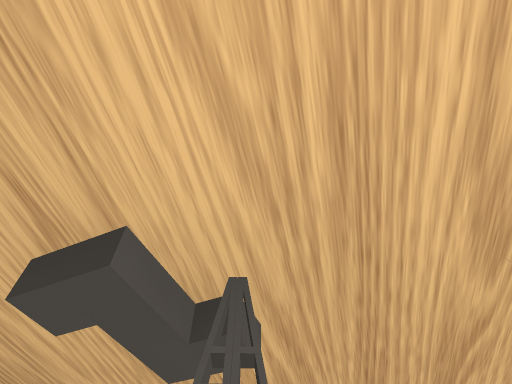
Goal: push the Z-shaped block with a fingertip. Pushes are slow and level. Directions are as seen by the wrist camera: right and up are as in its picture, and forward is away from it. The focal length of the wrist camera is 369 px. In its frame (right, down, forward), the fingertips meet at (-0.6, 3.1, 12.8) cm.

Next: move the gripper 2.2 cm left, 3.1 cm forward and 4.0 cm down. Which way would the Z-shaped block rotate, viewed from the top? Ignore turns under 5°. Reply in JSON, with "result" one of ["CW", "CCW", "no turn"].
{"result": "CW"}
